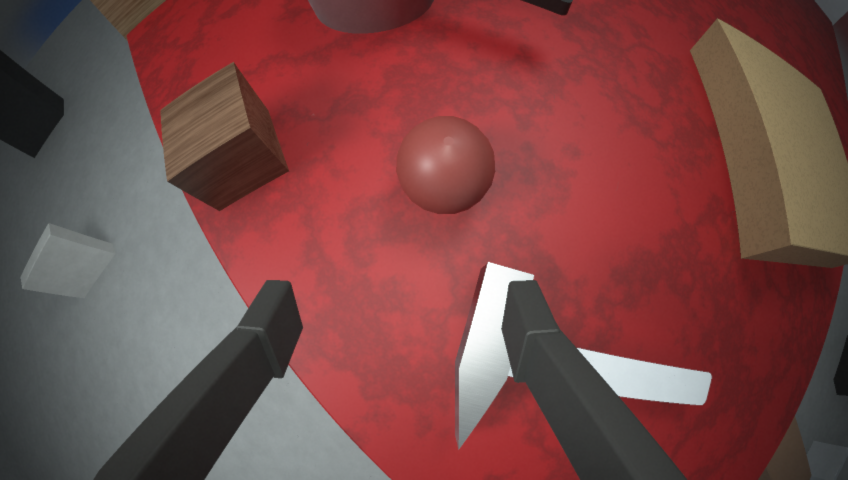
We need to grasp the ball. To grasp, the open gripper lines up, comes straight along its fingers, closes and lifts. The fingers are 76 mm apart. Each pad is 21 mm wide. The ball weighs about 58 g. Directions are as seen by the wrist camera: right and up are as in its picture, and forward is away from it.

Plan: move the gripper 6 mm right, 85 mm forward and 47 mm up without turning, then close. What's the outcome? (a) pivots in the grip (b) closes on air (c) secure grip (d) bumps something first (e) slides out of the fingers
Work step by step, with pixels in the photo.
Open fingertips: [357, 202] and [482, 201]
Their height above the table: 13 mm
Way in: a finger hits the ball at [487, 191].
Answer: d
